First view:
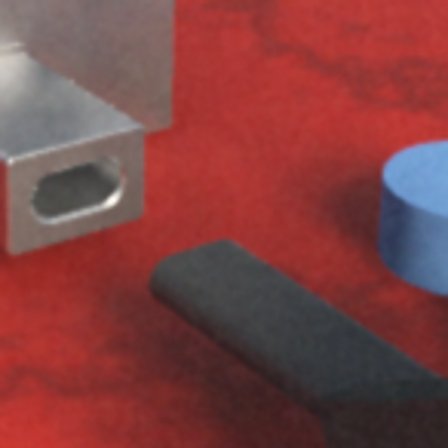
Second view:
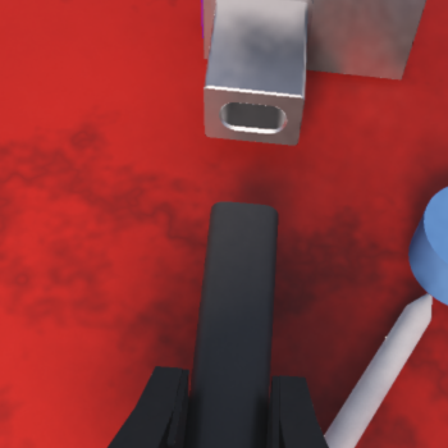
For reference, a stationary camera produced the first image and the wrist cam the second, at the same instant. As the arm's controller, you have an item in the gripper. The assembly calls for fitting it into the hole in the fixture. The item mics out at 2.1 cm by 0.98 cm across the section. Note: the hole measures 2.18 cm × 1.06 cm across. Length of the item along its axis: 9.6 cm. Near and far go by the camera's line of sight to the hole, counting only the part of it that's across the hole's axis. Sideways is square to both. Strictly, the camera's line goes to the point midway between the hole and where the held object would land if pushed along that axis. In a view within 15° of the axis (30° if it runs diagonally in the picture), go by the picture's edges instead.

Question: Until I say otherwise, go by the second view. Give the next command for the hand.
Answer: It's lined up and straight, so slide it straight in.
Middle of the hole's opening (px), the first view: (78, 190)
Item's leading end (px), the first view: (194, 270)
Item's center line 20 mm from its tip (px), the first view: (259, 315)
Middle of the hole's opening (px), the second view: (253, 118)
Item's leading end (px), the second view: (244, 213)
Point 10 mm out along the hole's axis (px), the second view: (251, 139)
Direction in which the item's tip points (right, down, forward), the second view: [0.04, -0.89, 0.45]
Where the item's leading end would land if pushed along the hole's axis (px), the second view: (252, 117)
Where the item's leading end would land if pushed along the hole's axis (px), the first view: (78, 189)
